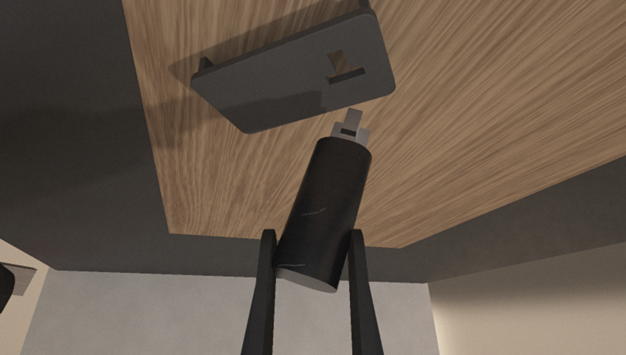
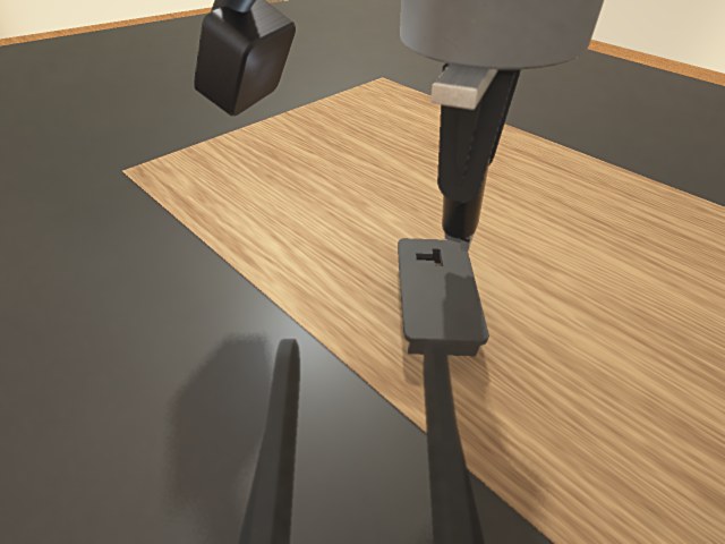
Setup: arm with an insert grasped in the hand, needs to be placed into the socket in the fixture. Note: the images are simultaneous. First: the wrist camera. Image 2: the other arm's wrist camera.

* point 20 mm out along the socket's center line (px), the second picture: [434, 230]
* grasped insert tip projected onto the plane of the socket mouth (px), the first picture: [350, 90]
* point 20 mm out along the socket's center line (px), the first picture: [344, 108]
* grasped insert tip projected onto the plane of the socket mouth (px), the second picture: [453, 258]
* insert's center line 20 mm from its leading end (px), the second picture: [461, 217]
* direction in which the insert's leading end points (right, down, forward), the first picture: [0.30, -0.83, 0.46]
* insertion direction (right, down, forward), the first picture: [-0.02, -0.90, 0.44]
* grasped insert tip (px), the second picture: [458, 238]
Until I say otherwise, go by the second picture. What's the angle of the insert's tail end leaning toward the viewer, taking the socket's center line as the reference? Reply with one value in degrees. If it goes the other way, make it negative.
18
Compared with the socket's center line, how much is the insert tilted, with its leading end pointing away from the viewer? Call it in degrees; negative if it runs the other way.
18
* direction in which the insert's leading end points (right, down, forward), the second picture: [0.14, 0.48, 0.86]
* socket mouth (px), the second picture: [428, 257]
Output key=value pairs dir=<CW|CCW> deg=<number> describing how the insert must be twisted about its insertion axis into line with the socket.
dir=CCW deg=24
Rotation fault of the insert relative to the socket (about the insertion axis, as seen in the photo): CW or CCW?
CW
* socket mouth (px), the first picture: [341, 66]
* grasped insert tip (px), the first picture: [353, 121]
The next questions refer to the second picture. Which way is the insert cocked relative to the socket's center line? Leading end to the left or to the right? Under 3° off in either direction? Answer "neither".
right
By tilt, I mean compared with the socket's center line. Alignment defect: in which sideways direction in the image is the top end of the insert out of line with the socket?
Left
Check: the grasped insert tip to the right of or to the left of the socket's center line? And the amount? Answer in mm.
14.1 mm right
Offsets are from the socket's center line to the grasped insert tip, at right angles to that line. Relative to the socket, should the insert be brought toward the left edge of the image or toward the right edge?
It should be brought toward the left edge.
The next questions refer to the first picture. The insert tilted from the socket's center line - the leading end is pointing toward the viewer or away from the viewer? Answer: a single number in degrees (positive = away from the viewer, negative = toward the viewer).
6
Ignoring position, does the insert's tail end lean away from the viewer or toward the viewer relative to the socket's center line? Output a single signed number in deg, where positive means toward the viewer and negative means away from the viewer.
6
